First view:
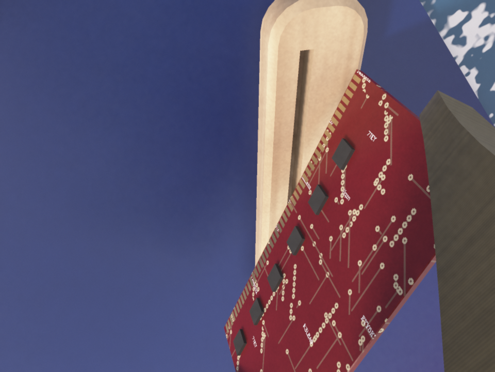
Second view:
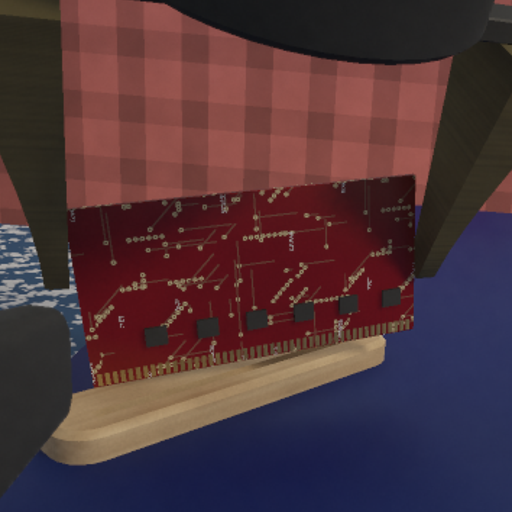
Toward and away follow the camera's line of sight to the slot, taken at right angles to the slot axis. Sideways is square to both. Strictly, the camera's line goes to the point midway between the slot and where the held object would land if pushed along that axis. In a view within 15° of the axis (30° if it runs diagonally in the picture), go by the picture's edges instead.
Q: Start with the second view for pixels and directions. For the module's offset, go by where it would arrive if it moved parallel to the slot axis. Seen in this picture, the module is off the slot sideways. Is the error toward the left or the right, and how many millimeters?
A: Toward the right, 4 mm
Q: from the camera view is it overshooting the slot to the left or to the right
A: to the right
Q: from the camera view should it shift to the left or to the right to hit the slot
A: to the left
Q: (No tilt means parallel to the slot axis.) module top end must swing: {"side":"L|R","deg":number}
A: {"side":"R","deg":5}
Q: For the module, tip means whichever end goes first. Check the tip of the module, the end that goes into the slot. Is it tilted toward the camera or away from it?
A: Away from it
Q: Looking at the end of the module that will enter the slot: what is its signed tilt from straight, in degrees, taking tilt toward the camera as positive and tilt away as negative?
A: -4°
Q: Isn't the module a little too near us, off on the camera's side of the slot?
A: Yes
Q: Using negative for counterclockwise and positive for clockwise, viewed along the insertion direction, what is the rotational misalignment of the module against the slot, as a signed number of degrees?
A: +24°
